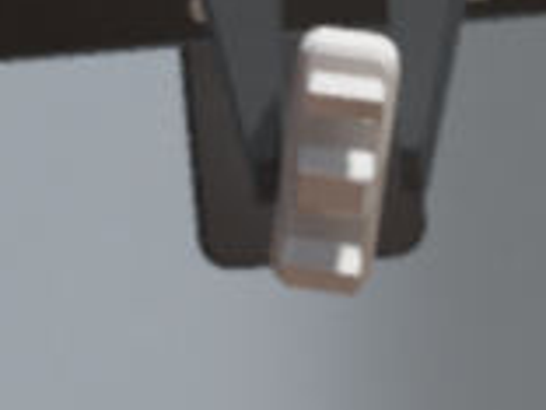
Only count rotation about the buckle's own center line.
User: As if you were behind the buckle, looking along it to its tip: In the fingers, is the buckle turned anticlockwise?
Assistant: Yes
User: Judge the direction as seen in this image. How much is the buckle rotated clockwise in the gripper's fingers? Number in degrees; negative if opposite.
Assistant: 13
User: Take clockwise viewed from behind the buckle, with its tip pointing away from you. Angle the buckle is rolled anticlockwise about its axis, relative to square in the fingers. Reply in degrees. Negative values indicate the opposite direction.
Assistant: 13
